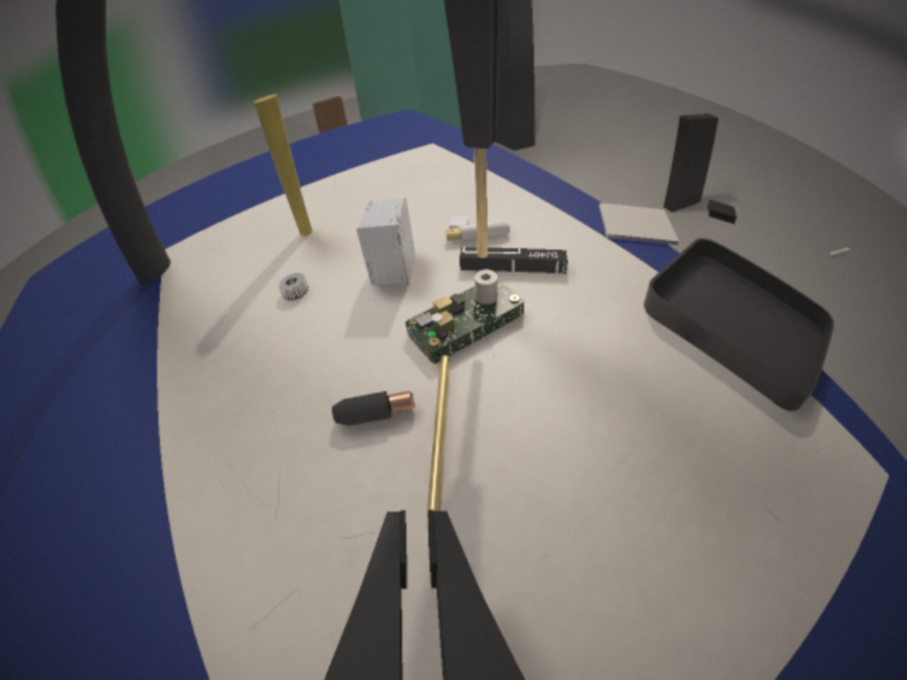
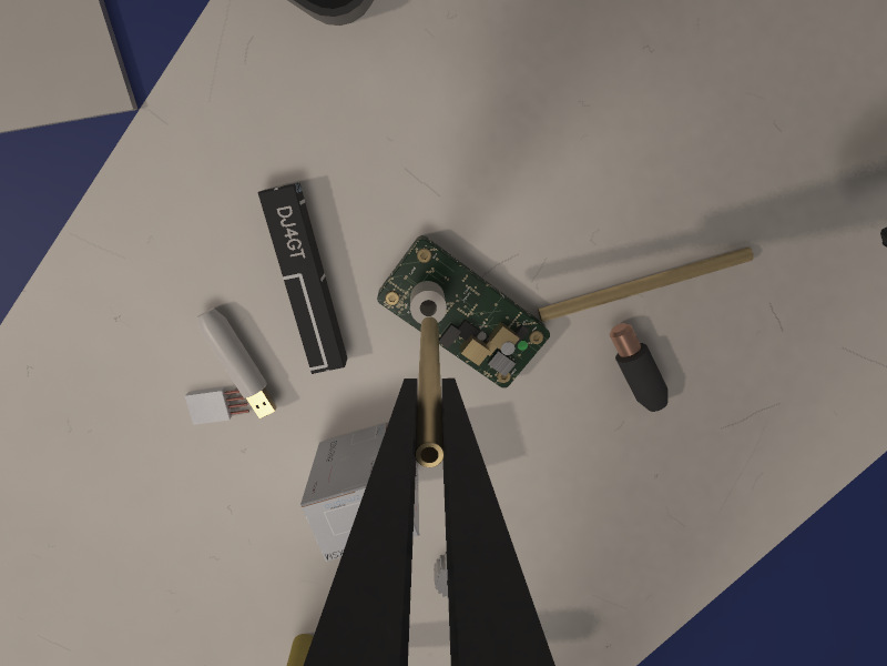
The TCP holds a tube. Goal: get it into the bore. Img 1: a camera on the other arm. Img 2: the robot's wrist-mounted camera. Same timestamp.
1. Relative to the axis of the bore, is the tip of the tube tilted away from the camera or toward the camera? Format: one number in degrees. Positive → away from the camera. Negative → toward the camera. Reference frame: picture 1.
-1
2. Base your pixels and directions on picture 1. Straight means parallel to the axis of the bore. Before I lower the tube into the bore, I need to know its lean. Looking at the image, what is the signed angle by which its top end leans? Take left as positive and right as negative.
-2°
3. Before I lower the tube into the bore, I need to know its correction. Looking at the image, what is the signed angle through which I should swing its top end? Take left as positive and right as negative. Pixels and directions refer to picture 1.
2°
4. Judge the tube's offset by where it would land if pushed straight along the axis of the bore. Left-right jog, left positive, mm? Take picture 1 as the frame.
-1.5 mm
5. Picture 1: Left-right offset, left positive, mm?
1.5 mm
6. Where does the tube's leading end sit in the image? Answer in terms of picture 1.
x=482, y=254
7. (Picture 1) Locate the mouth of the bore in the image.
x=485, y=277
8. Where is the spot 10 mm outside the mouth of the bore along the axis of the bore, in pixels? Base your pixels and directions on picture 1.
x=485, y=264
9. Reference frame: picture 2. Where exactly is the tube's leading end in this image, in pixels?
x=429, y=324
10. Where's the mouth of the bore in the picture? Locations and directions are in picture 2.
x=428, y=308
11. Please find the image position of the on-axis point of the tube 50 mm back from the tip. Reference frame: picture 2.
x=429, y=374
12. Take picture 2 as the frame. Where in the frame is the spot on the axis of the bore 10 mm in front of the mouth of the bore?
x=429, y=315
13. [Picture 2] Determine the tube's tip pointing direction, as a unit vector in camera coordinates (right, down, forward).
[-0.02, -0.30, 0.95]
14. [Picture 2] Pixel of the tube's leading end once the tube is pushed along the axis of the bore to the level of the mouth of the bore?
x=428, y=311
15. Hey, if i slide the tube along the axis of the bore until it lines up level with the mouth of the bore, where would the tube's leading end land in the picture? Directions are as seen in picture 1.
x=483, y=276
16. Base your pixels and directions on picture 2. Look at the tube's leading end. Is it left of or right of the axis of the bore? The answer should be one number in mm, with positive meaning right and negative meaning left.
-0.2
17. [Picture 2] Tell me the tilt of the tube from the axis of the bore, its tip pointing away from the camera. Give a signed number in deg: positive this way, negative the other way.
1
